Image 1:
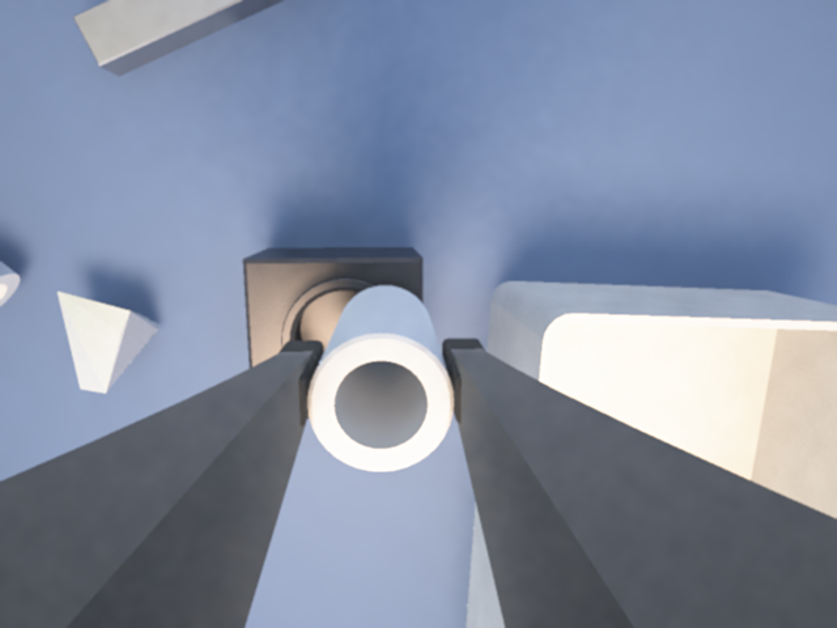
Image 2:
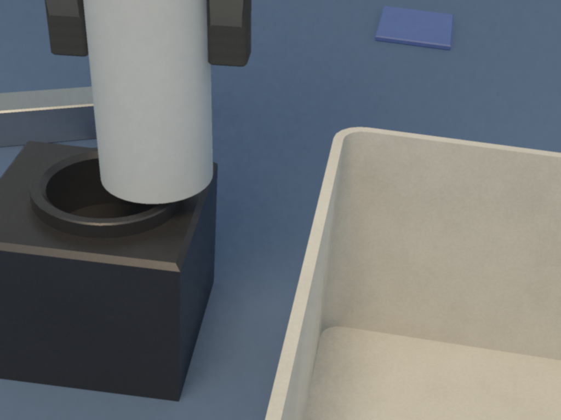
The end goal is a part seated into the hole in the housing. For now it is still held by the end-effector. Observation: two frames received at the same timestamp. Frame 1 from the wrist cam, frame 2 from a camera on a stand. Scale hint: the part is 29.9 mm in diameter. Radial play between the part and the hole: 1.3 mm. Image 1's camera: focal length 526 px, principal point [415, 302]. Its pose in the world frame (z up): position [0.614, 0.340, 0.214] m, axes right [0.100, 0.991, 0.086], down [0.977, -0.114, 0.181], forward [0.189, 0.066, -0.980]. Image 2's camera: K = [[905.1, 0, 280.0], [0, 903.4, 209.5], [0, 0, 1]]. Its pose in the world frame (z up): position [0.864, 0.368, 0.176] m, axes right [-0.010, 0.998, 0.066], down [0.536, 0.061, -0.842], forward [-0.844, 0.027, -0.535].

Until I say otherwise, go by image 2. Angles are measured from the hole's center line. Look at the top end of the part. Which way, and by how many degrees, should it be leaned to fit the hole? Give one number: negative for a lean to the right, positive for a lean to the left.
-2°

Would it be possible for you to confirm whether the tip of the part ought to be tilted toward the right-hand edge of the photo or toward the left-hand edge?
It ought to be tilted toward the left-hand edge.

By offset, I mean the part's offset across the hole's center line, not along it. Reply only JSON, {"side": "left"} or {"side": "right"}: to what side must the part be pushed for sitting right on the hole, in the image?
{"side": "left"}

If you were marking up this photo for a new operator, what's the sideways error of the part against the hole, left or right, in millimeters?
Right, 13.2 mm
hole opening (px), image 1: [345, 341]
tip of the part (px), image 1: [385, 331]
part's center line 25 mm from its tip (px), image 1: [383, 354]
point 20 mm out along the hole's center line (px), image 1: [342, 359]
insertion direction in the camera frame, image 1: [-0.09, -0.18, 0.98]
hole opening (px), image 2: [107, 182]
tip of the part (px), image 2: [157, 174]
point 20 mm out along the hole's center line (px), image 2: [104, 115]
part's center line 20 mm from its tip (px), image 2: [153, 107]
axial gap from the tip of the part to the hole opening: 2.2 mm
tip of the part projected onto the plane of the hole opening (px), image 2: [157, 181]
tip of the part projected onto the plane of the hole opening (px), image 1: [385, 330]

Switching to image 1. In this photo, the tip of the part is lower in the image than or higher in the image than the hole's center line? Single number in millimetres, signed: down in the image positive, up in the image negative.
-3.4
